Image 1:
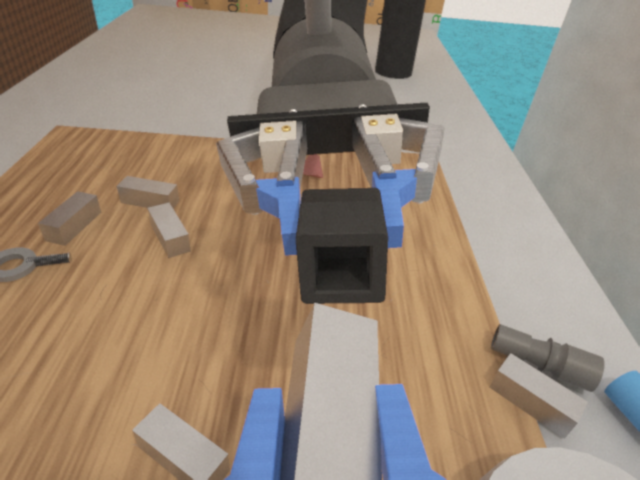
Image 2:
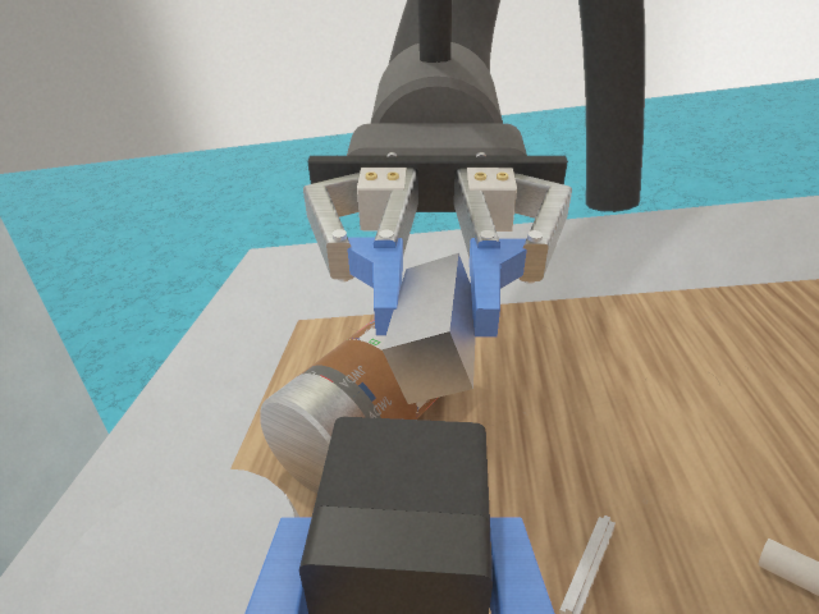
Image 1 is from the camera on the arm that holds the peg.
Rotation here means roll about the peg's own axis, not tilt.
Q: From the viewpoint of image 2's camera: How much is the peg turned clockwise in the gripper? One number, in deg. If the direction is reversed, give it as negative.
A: -21
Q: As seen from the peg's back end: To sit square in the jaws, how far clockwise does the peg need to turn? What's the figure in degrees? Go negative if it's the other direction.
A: -21
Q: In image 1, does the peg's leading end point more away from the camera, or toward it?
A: away
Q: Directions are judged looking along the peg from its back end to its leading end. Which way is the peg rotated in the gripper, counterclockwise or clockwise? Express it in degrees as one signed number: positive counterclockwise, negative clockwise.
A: -21
